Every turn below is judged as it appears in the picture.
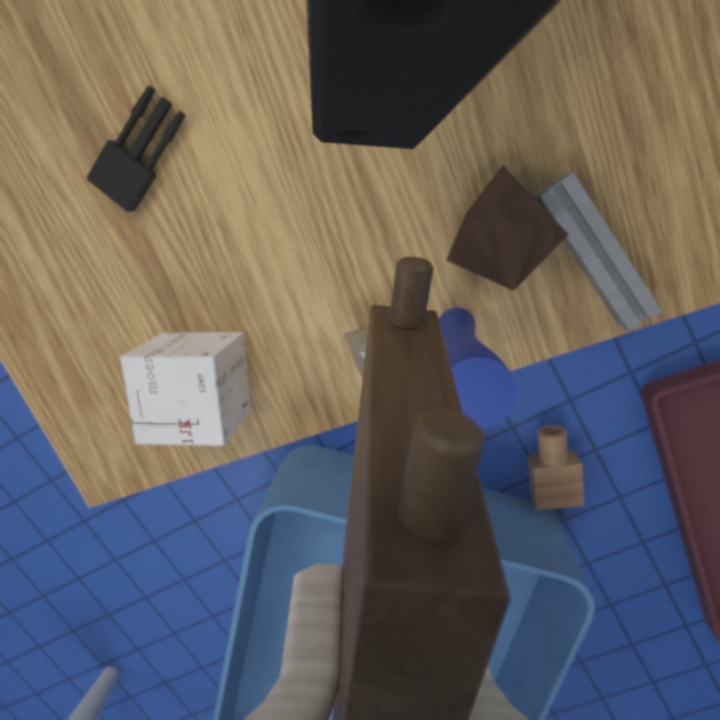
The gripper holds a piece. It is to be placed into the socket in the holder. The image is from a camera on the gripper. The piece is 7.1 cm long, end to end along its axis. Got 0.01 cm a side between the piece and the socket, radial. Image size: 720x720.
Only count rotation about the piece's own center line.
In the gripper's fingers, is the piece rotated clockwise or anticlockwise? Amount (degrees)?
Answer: 1° clockwise
